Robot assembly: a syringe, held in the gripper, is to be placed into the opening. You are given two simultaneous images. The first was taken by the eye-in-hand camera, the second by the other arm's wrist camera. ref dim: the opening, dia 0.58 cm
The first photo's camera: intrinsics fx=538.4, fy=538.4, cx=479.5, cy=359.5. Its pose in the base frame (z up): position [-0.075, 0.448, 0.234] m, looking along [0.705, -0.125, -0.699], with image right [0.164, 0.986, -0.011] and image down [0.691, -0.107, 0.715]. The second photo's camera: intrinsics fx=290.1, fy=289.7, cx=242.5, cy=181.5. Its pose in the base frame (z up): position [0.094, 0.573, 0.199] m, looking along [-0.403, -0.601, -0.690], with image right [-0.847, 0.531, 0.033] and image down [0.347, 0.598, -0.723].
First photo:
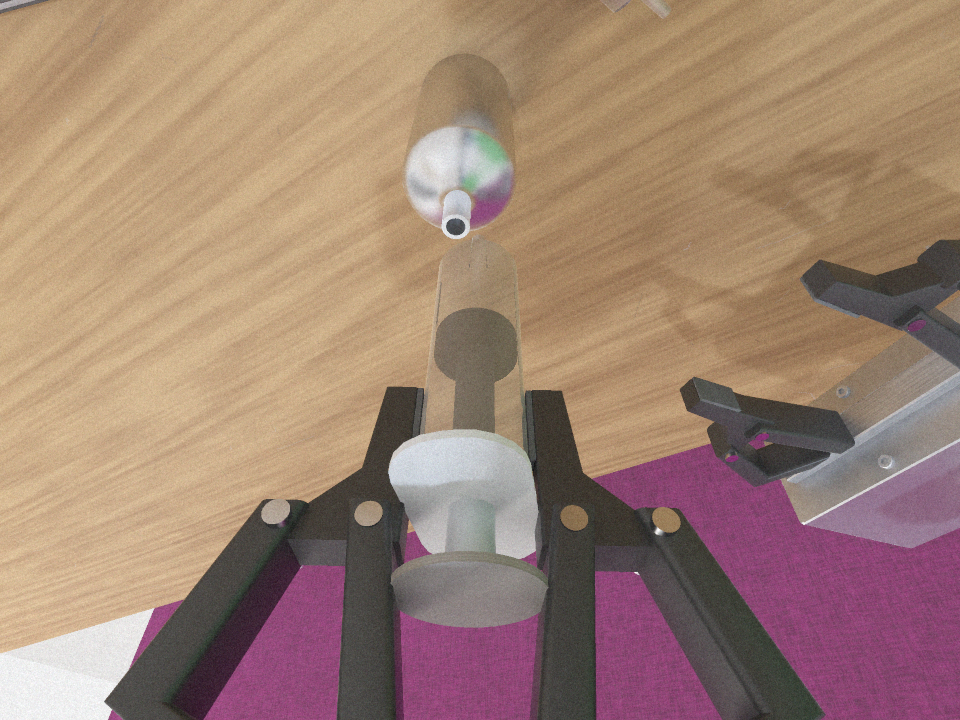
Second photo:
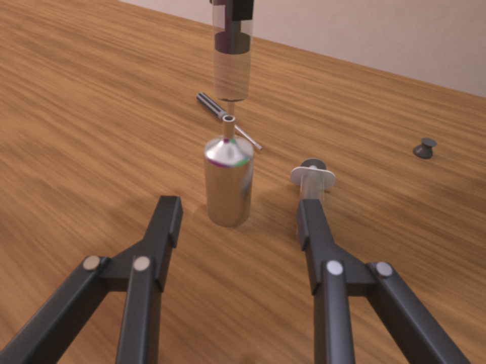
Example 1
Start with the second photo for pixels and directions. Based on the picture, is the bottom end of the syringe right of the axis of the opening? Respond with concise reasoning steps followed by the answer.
Tip at (230, 117), opening at (228, 118)
Gap along the axis ≈ 5.1 mm
Pushed straight in, it lands at (230, 123)
Its miss has a component of 1.8 px right
Scale that way ≈ 1.51 px/mm
Offset = 1.8 / 1.51 = 1.2 mm
=> yes

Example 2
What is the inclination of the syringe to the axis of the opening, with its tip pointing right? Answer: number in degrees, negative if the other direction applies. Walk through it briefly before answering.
Tip at (230, 117)
50 mm back along its center line: (232, 33)
If it were straight, that would be at (231, 33)
The difference has a component of 1.7 px right
At about 1.9 px/mm, that's 1.7 / 1.9 = 0.9 mm
Its back end leans asin(0.9 / 50) = 1° that way, so its tip points left
=> -1

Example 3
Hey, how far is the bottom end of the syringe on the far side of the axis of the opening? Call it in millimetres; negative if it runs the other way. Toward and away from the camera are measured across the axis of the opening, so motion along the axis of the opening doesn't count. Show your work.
The second photo: tip at (230, 117), opening at (228, 118)
The first photo: tip at (478, 240), opening at (455, 226)
Let g be the gap along the axis, d the offset away from the second photo's camera, and s the offset to the right in the second photo
s ≈ 1.2 mm
In the second photo it looks 0.7 mm out along the axis: 0.85 g + 0.52 d = 0.7
In the first photo it looks 7.0 mm across the axis (right is positive): -0.97 d + 0.26 s = 7.0
Solving: g = 5.0 mm, d = -6.9 mm
=> -6.9
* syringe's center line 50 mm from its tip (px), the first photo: (475, 361)
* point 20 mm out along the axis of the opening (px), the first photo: (452, 267)
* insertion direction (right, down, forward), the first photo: [0.01, -0.72, 0.70]
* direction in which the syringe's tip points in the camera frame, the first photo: [0.01, -0.70, 0.71]
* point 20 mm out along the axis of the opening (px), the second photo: (228, 90)
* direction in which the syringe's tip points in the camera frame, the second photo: [-0.05, 0.73, 0.68]
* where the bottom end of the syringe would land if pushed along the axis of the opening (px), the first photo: (479, 230)

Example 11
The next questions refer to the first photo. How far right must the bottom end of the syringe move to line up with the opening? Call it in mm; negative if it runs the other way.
-7.0
